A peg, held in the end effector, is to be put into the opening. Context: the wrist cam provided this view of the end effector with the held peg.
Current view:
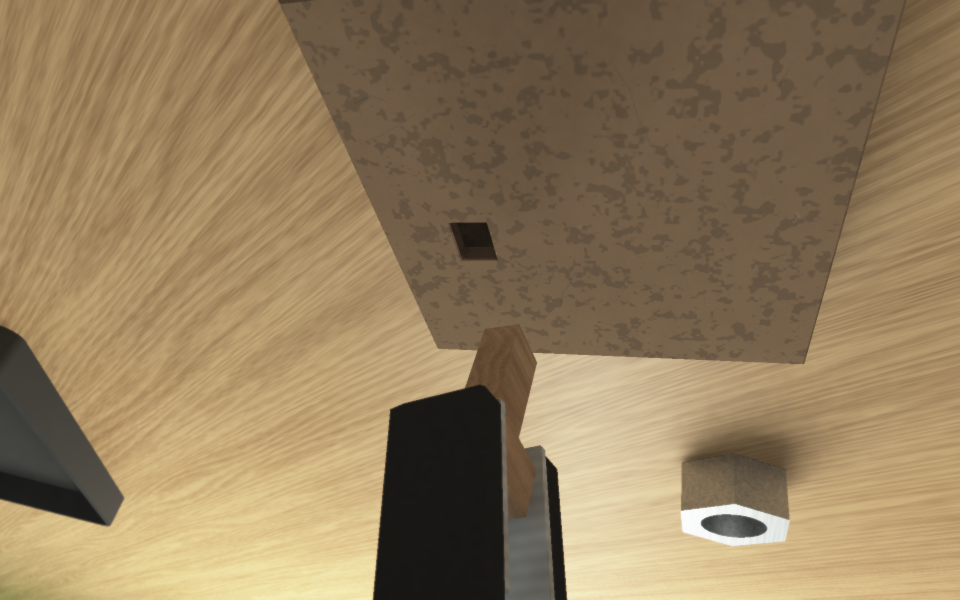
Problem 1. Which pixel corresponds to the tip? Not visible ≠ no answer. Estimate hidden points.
[511, 345]
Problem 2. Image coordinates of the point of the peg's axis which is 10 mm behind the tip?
[500, 383]
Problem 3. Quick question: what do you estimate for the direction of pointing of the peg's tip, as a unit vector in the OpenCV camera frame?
[0.23, -0.65, 0.73]
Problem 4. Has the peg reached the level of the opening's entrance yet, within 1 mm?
No
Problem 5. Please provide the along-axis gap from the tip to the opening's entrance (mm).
17 mm
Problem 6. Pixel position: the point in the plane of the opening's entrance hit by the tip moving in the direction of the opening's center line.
[523, 279]
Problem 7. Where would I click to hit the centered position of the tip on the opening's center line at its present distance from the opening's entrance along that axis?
[456, 309]
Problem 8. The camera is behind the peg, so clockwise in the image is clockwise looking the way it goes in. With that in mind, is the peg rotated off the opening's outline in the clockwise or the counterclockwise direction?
It's rotated off in the counterclockwise direction.
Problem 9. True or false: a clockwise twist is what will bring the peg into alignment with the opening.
True
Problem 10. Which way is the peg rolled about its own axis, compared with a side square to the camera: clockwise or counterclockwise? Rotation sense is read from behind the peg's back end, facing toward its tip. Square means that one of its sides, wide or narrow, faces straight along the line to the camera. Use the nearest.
Counterclockwise
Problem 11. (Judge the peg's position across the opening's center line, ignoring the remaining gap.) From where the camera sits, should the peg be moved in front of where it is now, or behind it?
in front
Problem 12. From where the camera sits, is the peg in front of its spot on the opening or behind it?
behind
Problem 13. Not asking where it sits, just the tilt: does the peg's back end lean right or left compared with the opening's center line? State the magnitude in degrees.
Left, 4°
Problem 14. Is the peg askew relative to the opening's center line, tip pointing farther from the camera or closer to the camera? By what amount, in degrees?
Farther, 11°
